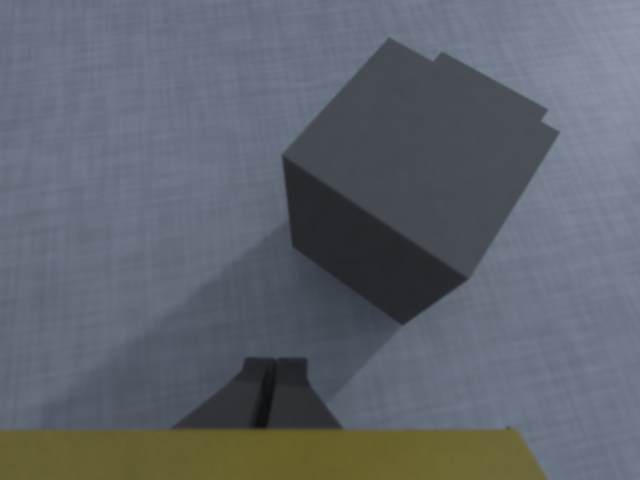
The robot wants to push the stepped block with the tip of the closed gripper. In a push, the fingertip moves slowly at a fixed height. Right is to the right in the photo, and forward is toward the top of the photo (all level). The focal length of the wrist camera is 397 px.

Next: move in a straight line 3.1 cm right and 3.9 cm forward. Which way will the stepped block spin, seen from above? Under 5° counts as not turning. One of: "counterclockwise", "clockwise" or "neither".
neither
